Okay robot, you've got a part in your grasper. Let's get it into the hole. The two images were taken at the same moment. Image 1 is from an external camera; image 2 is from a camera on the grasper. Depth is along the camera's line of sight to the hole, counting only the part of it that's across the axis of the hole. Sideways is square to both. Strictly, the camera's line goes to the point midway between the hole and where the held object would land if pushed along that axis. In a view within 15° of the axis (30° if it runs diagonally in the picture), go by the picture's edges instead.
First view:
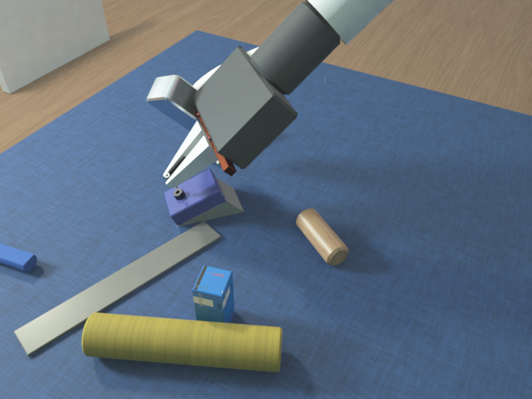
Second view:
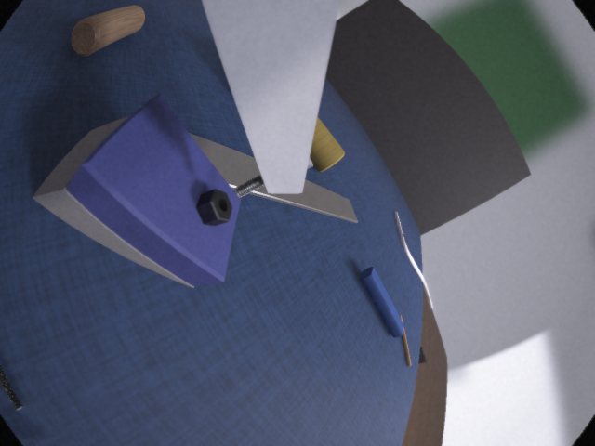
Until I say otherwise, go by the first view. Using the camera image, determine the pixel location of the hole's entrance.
(177, 192)

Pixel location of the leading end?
(176, 187)

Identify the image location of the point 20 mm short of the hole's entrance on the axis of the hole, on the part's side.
(166, 176)

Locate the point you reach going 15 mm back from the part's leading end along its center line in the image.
(169, 178)

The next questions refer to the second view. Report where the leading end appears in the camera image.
(237, 192)

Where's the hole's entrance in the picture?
(223, 204)

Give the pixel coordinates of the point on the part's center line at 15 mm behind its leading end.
(292, 165)

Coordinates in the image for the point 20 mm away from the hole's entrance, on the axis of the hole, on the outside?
(293, 181)

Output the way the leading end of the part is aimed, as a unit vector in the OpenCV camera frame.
[-0.90, 0.40, 0.15]

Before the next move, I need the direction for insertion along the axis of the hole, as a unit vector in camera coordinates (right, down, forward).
[-0.93, 0.23, 0.29]

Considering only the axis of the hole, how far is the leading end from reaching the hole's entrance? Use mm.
5.8 mm

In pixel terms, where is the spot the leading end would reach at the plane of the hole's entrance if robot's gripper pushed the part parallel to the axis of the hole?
(219, 199)

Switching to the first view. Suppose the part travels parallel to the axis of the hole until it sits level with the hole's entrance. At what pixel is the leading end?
(179, 191)

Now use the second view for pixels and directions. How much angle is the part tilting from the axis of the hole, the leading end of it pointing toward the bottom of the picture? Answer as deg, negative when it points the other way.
8

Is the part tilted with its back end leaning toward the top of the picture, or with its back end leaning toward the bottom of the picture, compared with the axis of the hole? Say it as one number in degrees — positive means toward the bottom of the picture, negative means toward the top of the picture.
-8

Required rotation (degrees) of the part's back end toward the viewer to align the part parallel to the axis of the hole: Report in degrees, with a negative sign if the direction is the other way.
10

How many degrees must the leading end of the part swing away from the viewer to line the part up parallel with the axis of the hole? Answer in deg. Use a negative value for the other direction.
10

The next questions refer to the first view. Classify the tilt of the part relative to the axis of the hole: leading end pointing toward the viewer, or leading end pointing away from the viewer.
away

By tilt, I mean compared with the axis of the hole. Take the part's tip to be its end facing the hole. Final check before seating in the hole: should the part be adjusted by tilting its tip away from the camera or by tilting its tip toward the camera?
It should be adjusted by tilting its tip 13° toward the camera.
